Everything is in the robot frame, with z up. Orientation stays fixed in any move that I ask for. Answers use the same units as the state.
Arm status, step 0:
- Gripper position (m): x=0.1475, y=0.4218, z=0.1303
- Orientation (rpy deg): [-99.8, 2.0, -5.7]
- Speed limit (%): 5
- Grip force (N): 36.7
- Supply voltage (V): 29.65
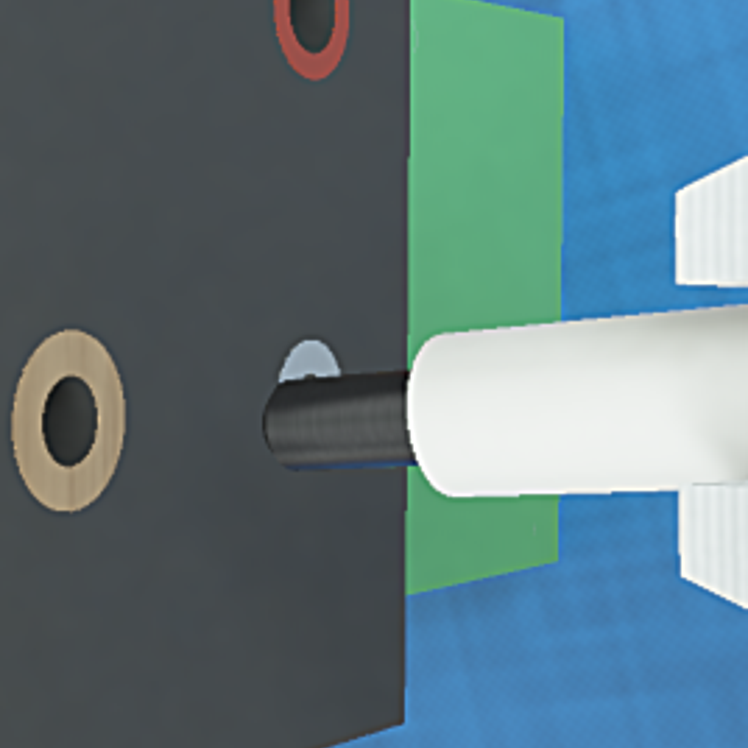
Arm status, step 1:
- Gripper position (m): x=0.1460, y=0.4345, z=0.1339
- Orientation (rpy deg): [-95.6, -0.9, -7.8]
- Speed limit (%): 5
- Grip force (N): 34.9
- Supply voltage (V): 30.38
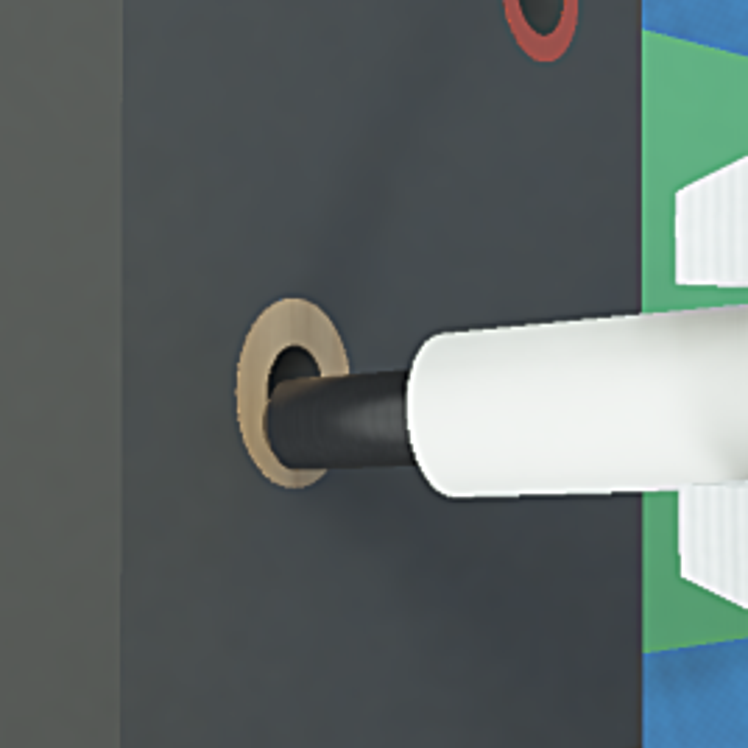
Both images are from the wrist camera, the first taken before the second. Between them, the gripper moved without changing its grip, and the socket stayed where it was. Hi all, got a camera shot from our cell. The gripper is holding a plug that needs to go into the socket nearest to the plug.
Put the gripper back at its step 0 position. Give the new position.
x=0.1475, y=0.4218, z=0.1303
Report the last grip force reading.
34.9 N
